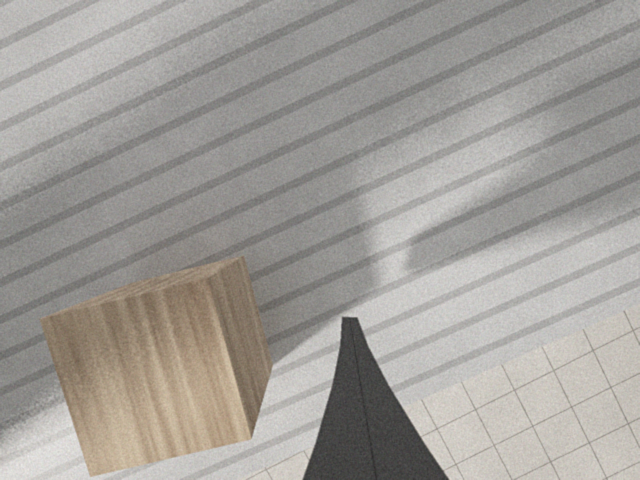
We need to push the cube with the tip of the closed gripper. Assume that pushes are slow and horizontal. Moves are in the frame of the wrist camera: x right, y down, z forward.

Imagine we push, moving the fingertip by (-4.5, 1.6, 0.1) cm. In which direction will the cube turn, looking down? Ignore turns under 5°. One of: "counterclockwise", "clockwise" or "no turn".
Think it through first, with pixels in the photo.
The push goes from (348, 330) to (206, 381).
In the photo, it goes mostly left.
The center of mass is at (180, 347). Projected to the push's height, it's at (173, 353).
The push's line passes below the center of mass.
Pushing left, below the center of mass, turns it clockwise.
Answer: clockwise

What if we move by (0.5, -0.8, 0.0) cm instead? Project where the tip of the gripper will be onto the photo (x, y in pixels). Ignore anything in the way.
(364, 306)
